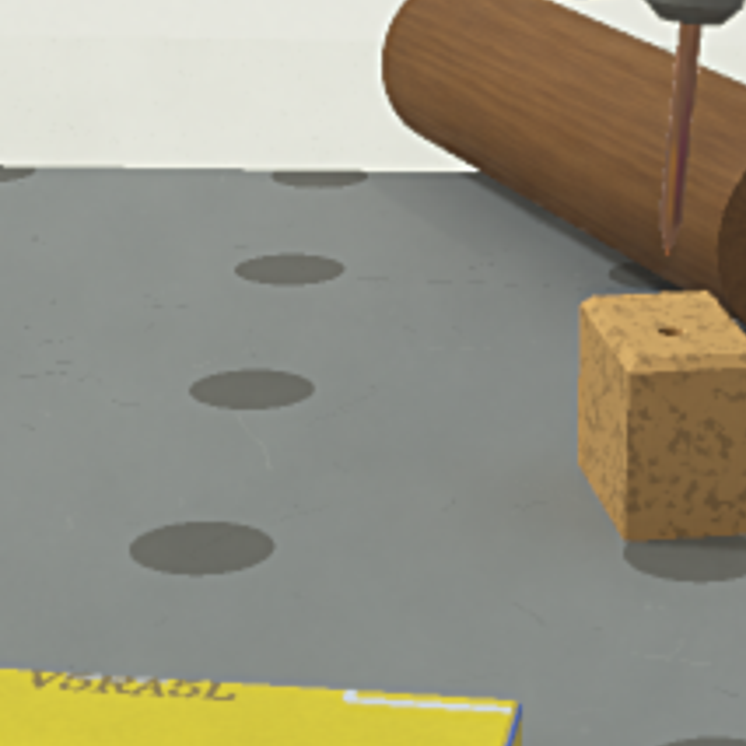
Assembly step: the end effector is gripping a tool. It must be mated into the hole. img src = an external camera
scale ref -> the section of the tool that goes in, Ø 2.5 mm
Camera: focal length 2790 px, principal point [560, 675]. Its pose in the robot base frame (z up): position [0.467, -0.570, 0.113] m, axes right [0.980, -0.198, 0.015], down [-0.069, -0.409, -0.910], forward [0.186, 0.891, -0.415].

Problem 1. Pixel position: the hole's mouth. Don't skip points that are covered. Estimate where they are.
[671, 331]
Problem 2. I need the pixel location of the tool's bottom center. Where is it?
[667, 254]
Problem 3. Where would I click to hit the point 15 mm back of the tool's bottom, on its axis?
[681, 117]
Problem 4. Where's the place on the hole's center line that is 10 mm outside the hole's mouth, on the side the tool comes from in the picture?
[674, 243]
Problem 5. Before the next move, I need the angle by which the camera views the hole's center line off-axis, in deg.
73°
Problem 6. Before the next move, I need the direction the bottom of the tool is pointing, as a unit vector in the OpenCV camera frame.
[-0.09, 0.94, 0.33]
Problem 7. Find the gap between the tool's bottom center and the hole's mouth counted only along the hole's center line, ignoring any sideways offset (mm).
7.6 mm
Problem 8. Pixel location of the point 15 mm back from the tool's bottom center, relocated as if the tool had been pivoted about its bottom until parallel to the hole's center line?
[671, 119]
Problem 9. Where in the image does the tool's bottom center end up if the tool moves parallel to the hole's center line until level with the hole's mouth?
[665, 321]
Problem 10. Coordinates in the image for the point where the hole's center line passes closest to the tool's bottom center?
[673, 265]
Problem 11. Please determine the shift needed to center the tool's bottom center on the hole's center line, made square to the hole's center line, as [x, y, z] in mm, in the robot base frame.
[-0.3, -4.0, 0.0]
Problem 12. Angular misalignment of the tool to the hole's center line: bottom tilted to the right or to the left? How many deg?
Left, 4°
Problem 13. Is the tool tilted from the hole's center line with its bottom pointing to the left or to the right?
Left
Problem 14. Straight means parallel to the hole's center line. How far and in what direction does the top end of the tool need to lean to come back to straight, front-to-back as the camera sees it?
5° toward the camera
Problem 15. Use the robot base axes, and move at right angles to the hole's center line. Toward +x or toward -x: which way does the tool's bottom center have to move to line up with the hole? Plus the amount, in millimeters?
-x, 0.3 mm
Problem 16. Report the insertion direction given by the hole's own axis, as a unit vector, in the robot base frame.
[0.00, 0.00, -1.00]
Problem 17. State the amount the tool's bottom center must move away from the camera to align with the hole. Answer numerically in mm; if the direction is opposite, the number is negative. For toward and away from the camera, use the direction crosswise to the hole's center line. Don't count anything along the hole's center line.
-3.9
